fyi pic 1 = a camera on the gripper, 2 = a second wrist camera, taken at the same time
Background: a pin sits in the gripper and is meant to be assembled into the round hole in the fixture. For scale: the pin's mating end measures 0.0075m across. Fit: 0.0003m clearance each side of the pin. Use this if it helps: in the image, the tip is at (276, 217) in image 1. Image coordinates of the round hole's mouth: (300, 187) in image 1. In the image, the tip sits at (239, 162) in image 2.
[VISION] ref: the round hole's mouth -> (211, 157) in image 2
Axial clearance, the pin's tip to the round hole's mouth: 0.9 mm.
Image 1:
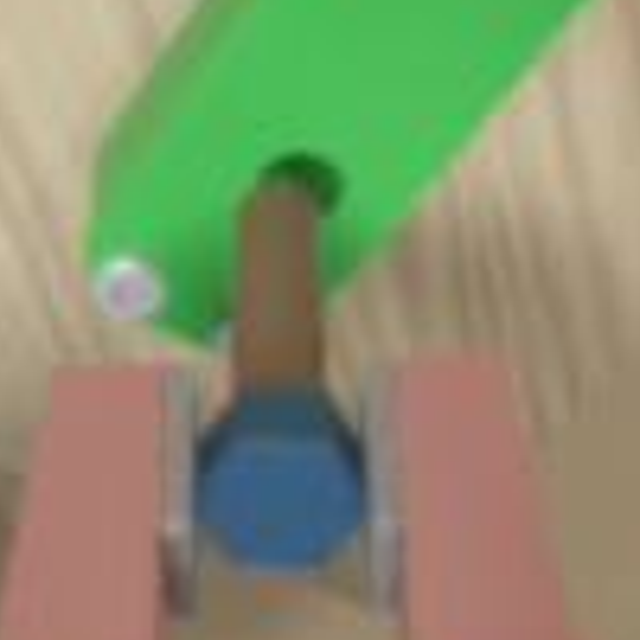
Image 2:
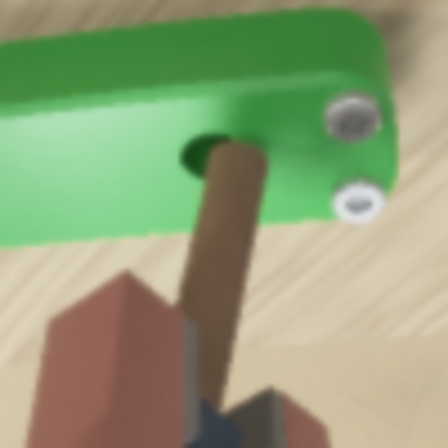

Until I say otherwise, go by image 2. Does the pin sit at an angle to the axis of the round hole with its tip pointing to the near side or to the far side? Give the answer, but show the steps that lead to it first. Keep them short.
If it were straight, the pin would be seen about 41° from end-on
It's seen about 49° from end-on
Its back end leans 49 - 41 = 8° to the far side, so its tip points to the near side
So: Near side
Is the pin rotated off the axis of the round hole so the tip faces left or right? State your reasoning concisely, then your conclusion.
Tip at (239, 162)
20 mm back along its center line: (211, 294)
If it were straight, that would be at (239, 281)
The difference has a component of 28.1 px left
At about 8.99 px/mm, that's 28.1 / 8.99 = 3.1 mm
Its back end leans asin(3.1 / 20) = 9° that way, so its tip points right
So: Right
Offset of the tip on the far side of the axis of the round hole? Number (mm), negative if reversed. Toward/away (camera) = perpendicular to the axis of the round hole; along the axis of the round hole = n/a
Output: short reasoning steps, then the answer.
Image 2: tip at (239, 162), round hole at (211, 157)
Image 1: tip at (276, 217), round hole at (300, 187)
Let g be the gap along the axis, d the offset away from image 2's camera, and s the offset to the right in image 2
s ≈ 3.4 mm
In image 2 it looks 0.5 mm out along the axis: 0.65 g + 0.76 d - 0.01 s = 0.5
In image 1 it looks 2.6 mm out along the axis: 0.62 g - 0.53 d + 0.59 s = 2.6
Solving: g = 0.9 mm, d = -0.1 mm
So: -0.1
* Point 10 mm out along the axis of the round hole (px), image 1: (302, 260)
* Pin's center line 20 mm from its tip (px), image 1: (278, 331)
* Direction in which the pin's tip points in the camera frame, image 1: [0.00, -0.51, 0.86]
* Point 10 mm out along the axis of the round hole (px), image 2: (210, 213)
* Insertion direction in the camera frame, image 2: [0.04, -0.75, 0.67]
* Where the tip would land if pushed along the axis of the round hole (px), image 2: (239, 157)
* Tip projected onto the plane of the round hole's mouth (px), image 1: (276, 211)
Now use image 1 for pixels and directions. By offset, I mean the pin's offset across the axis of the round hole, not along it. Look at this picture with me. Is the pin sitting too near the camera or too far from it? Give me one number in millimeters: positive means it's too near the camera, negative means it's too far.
-2.6 mm
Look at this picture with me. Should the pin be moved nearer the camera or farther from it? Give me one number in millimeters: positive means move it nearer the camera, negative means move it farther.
+2.6 mm
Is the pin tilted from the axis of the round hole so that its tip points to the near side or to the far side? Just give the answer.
Far side
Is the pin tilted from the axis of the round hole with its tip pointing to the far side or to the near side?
Far side
